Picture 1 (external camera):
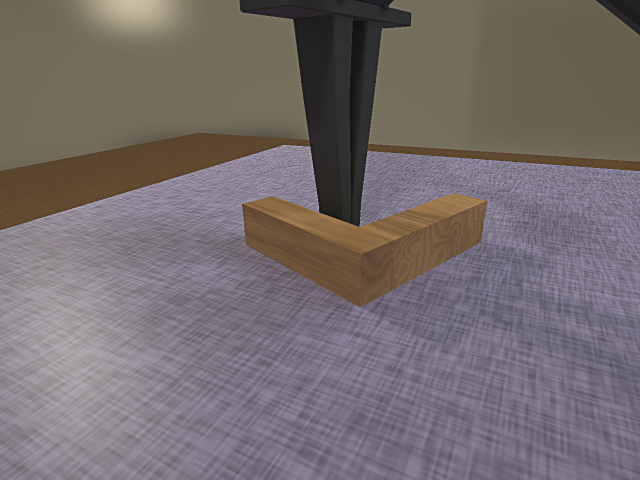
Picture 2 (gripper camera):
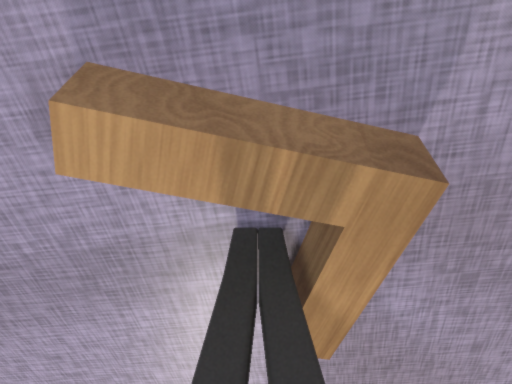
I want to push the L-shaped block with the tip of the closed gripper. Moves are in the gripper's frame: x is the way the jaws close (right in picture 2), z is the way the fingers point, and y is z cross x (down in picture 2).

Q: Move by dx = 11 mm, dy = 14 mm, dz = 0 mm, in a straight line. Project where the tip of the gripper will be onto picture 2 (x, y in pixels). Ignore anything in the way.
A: (289, 270)

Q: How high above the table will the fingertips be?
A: 4 mm

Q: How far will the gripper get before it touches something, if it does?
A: About 7 mm

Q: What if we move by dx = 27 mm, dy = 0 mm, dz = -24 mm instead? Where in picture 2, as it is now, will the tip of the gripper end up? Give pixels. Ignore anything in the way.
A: (354, 304)

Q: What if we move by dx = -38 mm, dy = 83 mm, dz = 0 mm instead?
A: (175, 370)

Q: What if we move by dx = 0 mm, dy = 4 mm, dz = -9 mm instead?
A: (258, 271)
